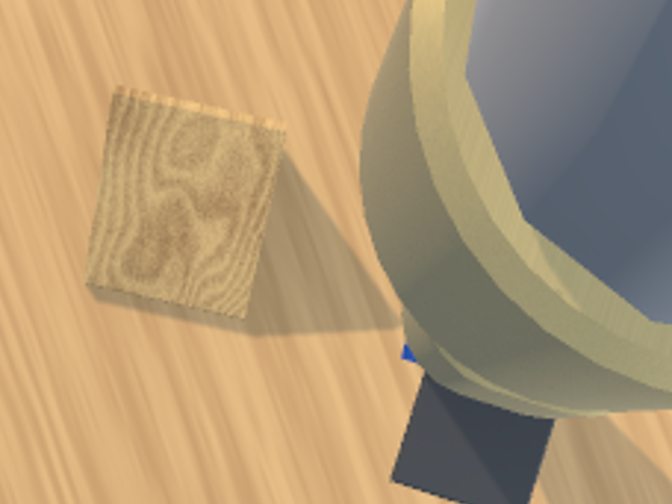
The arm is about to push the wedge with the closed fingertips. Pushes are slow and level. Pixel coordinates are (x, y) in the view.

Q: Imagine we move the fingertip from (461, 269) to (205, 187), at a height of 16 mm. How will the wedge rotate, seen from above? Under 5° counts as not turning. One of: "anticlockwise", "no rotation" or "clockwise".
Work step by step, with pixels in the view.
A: In the view, it goes mostly left.
The center of mass is at (188, 185). Projected to the push's height, it's at (187, 181).
The push's line passes through the center of mass.
Pushing left, through the center of mass, slides it with almost no turn.
Answer: no rotation
